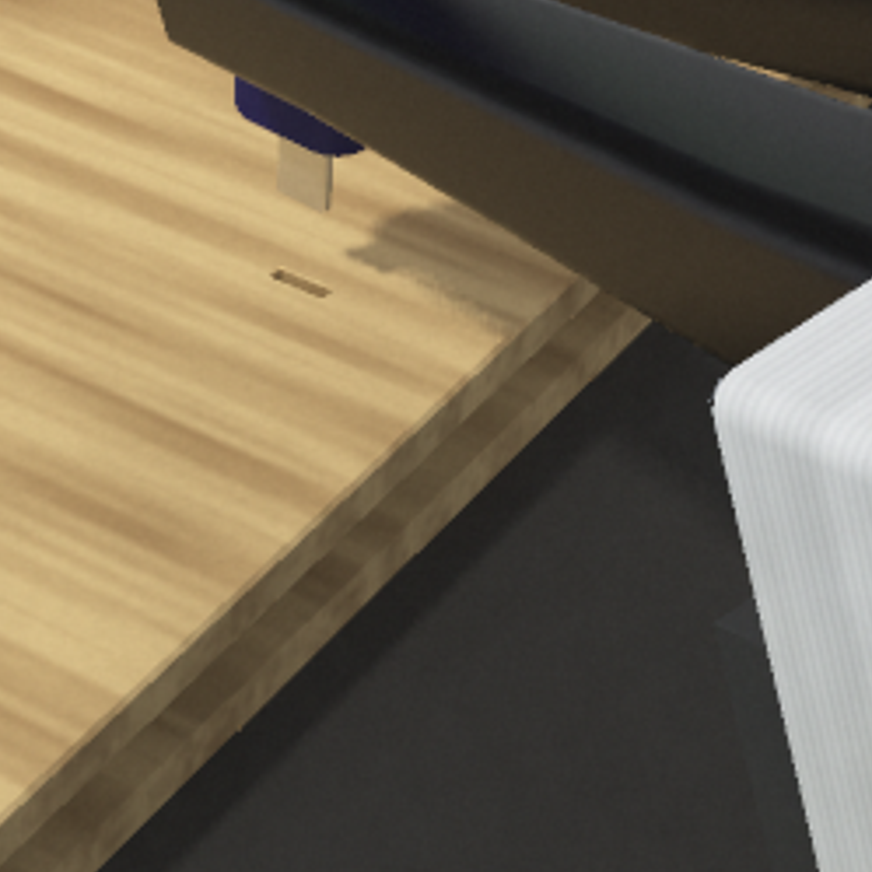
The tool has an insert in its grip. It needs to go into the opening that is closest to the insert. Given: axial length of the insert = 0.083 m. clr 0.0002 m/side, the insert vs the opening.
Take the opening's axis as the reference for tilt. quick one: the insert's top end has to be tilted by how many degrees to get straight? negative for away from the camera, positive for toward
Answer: -9°
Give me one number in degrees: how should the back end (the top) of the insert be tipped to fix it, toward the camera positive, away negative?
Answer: -9°
